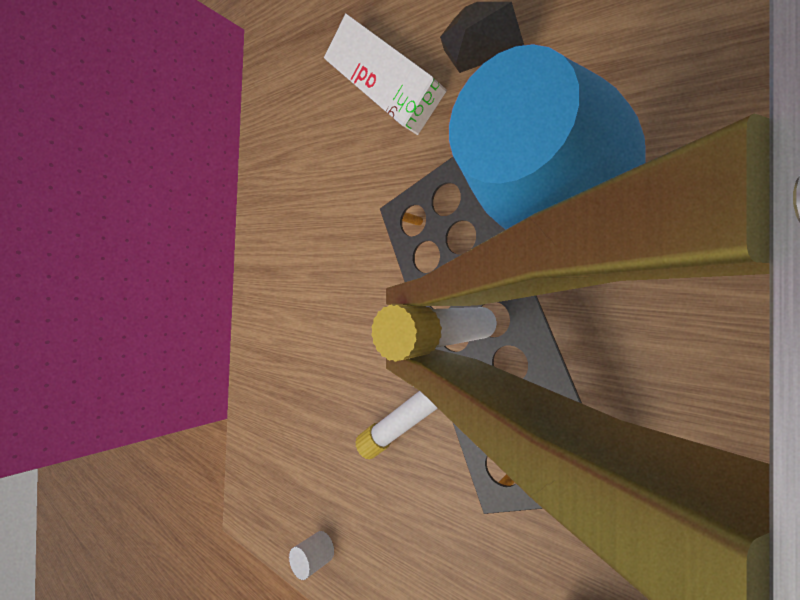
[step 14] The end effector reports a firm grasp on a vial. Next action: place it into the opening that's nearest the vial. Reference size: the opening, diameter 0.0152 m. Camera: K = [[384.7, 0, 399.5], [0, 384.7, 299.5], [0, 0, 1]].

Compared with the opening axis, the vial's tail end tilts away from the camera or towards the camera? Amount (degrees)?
0 degrees
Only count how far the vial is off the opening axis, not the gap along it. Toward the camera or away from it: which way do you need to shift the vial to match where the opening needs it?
Toward
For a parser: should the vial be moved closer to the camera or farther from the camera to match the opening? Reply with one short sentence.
It should be moved closer to the camera.
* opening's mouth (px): (492, 319)
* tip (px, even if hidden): (482, 322)
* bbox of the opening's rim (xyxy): [475, 301, 509, 337]
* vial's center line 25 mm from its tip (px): (453, 325)
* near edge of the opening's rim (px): (509, 317)
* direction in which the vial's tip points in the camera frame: [0.59, 0.00, 0.81]
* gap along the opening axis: 6.7 mm
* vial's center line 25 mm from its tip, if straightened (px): (453, 325)
